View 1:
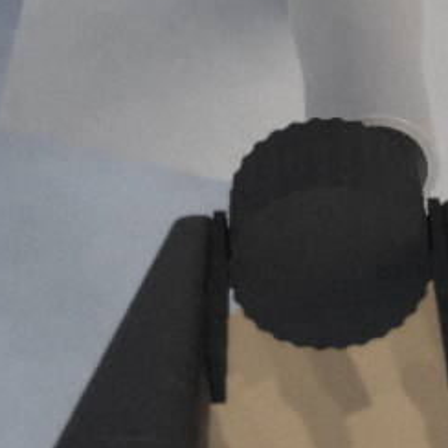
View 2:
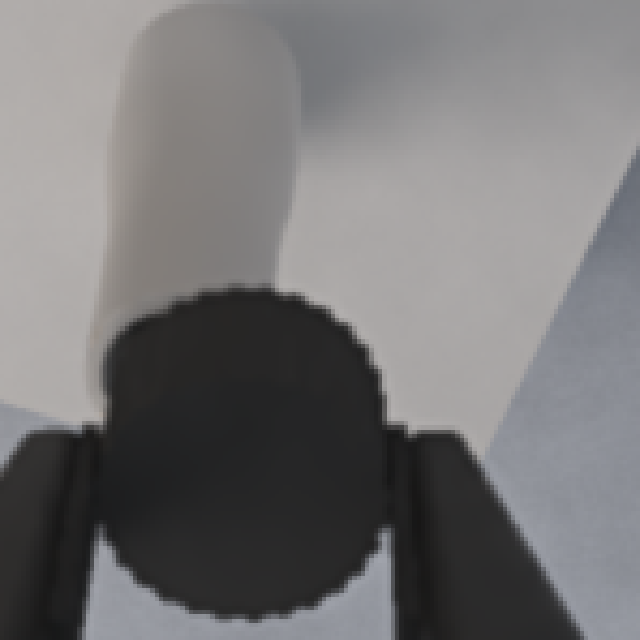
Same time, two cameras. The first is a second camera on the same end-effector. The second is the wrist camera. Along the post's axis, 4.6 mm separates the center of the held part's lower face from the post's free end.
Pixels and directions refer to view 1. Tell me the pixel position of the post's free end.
(373, 171)
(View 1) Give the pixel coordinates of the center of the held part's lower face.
(326, 199)
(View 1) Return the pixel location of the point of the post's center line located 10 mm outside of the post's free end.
(379, 224)
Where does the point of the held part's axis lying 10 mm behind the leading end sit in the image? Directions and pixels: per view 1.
(329, 254)
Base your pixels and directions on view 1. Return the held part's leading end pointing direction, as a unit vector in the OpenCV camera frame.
[-0.05, -0.55, 0.83]
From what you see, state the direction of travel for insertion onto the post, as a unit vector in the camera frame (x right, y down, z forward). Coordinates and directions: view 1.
[-0.05, -0.55, 0.83]
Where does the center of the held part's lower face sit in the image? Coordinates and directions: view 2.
(247, 407)
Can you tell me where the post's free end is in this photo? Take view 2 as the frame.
(178, 378)
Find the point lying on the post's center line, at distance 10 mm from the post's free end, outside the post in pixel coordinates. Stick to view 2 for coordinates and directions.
(171, 448)
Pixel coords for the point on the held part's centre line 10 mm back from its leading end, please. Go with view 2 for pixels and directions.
(243, 481)
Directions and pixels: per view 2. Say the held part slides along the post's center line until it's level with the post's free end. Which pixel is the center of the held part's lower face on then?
(249, 376)
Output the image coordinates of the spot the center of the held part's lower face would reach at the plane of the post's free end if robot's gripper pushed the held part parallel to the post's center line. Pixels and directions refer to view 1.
(324, 176)
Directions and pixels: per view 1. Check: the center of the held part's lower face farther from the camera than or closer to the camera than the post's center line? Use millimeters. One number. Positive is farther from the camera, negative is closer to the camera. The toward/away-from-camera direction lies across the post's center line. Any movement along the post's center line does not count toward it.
0
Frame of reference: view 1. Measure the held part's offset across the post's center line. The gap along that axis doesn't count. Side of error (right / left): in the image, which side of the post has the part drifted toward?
Left
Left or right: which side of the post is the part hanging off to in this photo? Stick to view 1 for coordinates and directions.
left
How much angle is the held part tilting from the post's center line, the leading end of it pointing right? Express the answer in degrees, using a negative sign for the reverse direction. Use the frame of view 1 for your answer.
0
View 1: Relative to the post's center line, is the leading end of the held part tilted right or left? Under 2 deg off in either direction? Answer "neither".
neither
